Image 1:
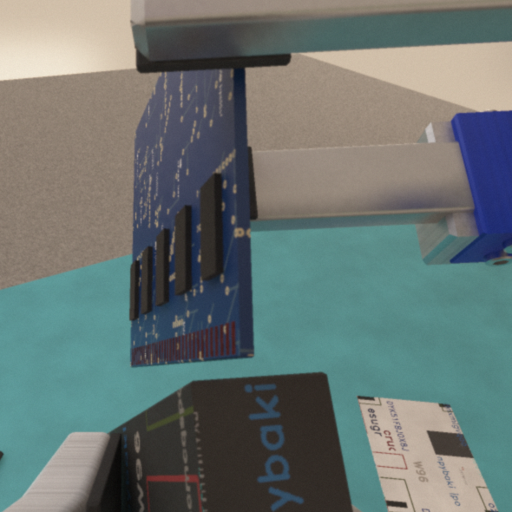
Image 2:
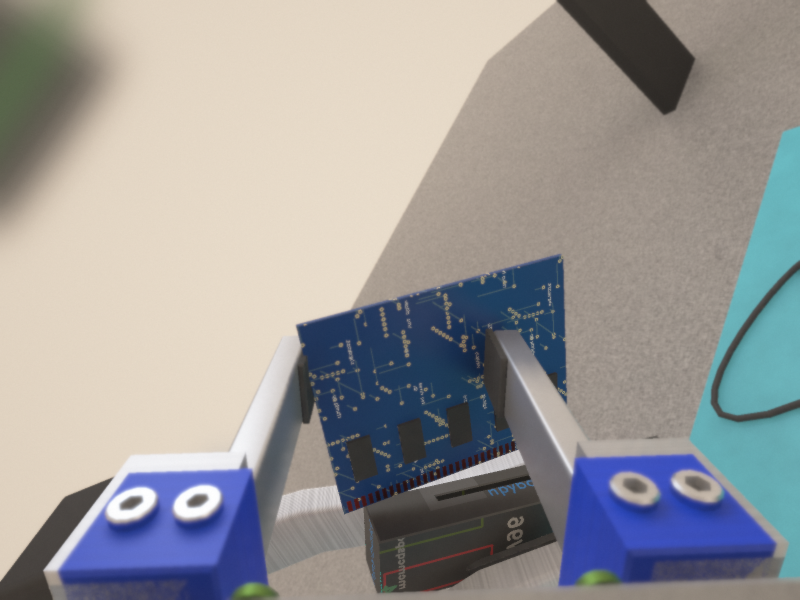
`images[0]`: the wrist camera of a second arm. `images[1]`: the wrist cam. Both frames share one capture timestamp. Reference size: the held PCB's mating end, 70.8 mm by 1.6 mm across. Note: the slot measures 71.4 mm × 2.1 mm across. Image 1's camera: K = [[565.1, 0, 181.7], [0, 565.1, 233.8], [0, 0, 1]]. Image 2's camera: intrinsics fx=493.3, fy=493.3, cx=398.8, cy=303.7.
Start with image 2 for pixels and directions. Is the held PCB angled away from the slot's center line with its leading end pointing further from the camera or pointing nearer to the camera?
further
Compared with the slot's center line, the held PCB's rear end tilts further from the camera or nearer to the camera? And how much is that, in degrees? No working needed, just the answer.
nearer, 8°
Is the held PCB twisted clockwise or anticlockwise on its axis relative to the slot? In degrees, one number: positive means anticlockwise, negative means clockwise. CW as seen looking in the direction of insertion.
+1
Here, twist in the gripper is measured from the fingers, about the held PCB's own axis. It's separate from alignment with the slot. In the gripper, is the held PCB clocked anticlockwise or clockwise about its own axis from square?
anticlockwise
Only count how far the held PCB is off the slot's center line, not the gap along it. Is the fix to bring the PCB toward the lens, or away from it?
Away from the lens, 12.8 mm.
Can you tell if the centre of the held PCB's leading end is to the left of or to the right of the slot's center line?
left
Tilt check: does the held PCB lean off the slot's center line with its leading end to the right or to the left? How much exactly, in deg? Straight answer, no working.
right, 6°
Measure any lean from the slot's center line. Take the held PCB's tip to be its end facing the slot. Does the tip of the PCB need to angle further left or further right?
Further left
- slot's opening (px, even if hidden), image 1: (151, 420)
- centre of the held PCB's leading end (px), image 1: (170, 364)
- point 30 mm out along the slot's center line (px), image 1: (141, 281)
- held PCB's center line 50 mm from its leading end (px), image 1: (171, 89)
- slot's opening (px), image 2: (545, 472)
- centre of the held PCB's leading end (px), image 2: (461, 469)
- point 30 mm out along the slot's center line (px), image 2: (552, 383)
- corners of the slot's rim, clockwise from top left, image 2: (438, 494), (635, 449), (640, 453), (441, 499)
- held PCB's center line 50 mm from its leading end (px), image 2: (441, 312)
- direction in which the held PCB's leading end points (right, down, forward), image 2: [0.15, 0.91, 0.38]
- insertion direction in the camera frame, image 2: [0.02, 0.96, 0.28]
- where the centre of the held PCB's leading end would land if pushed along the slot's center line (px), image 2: (461, 488)
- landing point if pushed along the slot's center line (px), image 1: (173, 405)
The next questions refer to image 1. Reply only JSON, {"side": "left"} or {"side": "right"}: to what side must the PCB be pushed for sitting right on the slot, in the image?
{"side": "left"}
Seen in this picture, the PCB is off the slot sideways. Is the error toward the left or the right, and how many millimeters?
Toward the right, 4.3 mm
